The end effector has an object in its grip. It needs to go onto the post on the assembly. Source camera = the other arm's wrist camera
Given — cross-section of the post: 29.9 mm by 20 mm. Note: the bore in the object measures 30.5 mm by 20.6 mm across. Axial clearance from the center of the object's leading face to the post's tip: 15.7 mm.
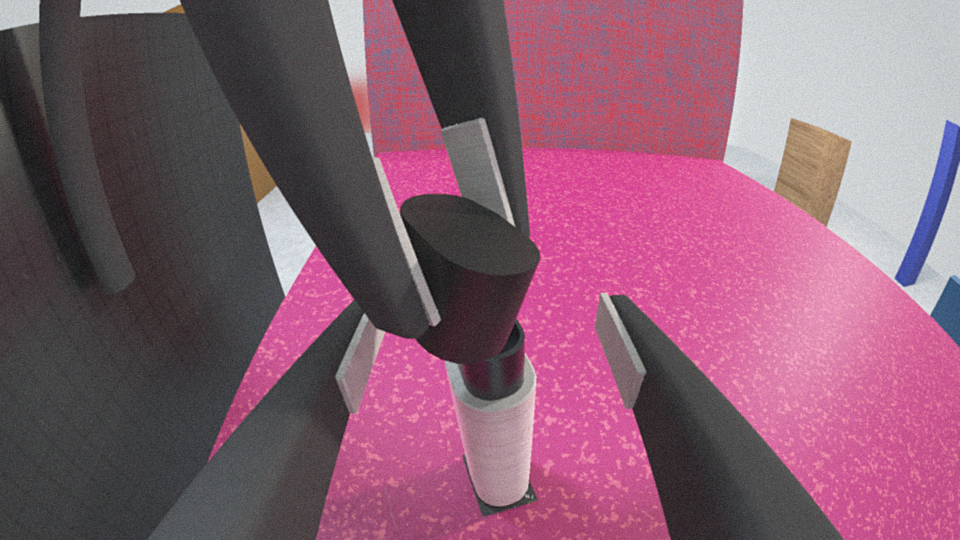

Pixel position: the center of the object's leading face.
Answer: [446, 313]
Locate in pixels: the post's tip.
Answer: [485, 324]
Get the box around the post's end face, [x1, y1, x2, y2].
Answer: [448, 294, 524, 360]
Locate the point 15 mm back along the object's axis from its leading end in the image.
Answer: [458, 265]
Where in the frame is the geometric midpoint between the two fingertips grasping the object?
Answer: [463, 281]
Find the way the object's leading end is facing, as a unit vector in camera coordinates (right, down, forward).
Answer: [-0.25, 0.81, 0.54]
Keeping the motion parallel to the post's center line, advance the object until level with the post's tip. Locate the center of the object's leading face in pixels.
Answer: [453, 355]
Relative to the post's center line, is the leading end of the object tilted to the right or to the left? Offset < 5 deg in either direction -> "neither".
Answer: left
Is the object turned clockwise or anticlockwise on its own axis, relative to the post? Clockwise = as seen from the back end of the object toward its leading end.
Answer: anticlockwise
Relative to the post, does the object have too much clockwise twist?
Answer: No.
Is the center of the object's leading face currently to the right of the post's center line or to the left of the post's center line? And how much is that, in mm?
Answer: left, 10 mm
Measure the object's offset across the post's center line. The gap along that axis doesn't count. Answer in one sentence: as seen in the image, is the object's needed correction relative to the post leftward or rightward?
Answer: Its needed correction is rightward.
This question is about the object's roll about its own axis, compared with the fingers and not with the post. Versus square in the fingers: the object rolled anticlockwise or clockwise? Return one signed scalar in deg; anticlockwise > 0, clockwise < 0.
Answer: -16.2
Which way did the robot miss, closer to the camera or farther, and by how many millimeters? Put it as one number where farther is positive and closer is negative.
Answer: -11 mm
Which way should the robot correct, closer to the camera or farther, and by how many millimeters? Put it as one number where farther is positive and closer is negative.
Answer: +11 mm
